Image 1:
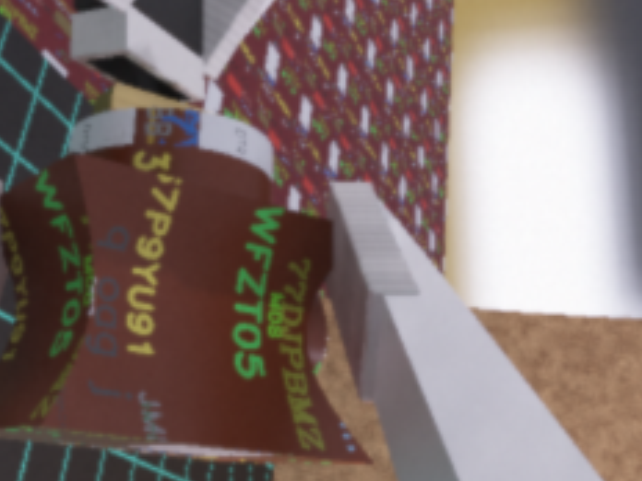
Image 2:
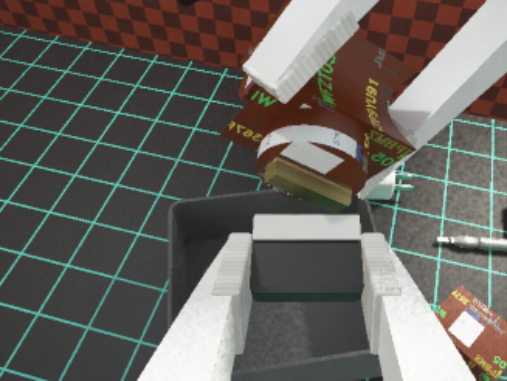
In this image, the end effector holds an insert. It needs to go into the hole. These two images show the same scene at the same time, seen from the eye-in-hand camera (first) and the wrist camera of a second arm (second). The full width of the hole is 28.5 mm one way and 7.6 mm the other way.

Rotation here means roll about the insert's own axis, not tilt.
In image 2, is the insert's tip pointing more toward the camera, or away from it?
Toward
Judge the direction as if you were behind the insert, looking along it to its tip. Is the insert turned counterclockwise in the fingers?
No
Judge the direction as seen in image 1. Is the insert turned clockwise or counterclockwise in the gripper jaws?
Clockwise
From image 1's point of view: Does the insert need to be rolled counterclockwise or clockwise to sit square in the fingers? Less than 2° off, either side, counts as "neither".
Counterclockwise
